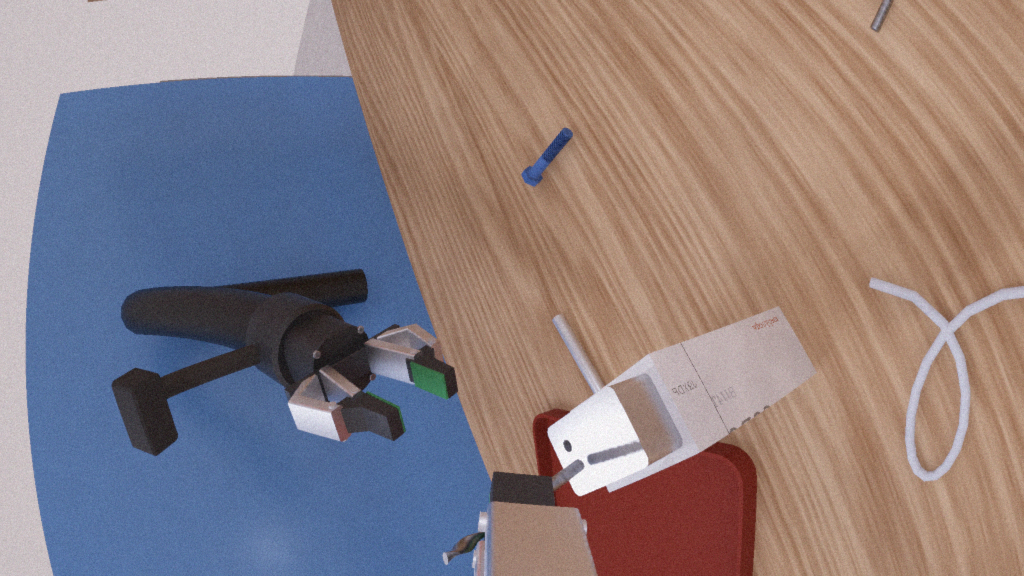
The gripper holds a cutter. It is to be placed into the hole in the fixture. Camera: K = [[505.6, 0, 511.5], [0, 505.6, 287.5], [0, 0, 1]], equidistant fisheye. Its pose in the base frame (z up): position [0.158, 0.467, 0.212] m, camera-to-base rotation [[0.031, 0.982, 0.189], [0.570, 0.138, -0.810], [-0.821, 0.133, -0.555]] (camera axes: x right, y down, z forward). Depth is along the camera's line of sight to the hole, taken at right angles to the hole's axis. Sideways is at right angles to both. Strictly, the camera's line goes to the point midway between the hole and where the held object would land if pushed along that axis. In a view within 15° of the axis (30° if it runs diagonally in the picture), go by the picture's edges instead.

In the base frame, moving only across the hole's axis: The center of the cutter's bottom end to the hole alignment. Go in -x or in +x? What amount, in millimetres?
-x, 3 mm
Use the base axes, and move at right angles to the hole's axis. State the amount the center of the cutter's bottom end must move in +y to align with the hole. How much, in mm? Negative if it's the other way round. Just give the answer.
-9
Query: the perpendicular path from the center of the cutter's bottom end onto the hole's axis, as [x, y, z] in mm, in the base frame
[-2.6, -8.8, 0.0]
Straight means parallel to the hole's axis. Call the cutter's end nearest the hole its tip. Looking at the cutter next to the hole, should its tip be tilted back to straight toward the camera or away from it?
Its tip should be tilted back toward the camera.
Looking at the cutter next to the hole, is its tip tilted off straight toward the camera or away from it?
Its tip is tilted off away from the camera.
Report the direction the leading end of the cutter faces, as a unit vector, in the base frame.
[0.01, -0.27, -0.96]
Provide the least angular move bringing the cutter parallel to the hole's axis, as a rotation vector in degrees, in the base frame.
[15, 1, 0]
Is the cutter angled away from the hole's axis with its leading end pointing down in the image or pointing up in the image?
up
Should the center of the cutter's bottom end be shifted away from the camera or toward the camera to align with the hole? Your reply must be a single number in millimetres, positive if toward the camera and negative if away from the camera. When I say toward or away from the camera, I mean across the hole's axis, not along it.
-5
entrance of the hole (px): (567, 445)
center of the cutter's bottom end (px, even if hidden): (580, 464)
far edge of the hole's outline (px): (564, 447)
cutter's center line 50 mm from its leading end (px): (475, 538)
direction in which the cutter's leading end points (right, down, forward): [0.64, -0.15, 0.75]
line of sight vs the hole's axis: 55 degrees
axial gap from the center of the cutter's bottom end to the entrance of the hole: 2 mm
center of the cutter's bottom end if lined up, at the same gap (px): (563, 447)
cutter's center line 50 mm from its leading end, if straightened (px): (445, 518)
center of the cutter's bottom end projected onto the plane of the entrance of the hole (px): (584, 462)
